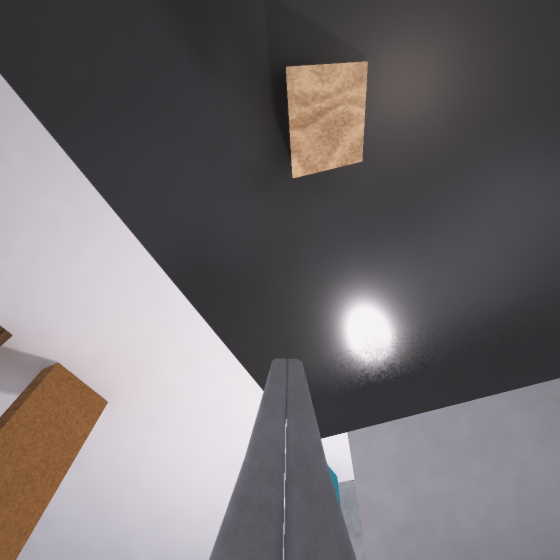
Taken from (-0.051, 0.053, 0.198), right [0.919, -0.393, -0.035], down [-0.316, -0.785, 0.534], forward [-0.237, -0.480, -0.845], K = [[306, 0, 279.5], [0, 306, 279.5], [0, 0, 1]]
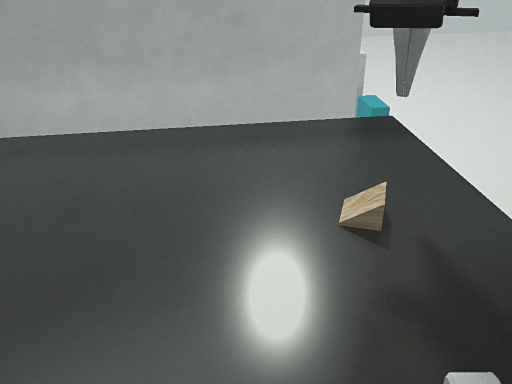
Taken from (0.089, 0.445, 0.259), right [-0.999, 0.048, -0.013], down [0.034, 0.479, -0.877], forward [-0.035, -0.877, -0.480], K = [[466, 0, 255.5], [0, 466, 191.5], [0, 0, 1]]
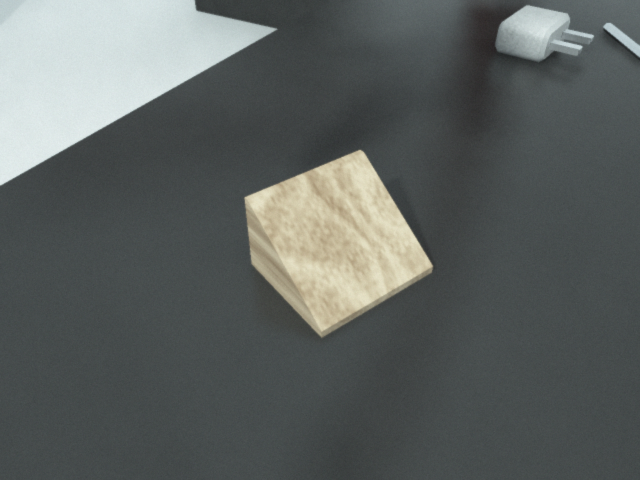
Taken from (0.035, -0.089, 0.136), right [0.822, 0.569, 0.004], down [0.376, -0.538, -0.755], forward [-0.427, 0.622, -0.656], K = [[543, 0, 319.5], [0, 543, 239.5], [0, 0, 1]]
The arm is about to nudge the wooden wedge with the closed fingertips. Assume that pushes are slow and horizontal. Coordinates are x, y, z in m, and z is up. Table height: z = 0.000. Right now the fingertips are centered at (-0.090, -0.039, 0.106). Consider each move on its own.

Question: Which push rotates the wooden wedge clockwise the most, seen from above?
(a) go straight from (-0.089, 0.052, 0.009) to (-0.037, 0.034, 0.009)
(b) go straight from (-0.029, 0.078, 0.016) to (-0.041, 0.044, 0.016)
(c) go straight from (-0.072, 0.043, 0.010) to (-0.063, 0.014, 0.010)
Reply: (a)

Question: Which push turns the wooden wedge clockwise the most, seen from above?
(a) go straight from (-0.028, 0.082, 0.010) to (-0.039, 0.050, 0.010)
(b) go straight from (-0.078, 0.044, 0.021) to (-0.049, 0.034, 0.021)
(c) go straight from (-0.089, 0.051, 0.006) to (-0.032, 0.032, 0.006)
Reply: (c)

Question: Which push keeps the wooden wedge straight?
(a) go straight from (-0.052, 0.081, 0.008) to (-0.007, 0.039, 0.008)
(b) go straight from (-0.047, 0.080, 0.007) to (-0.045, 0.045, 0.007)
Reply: (b)
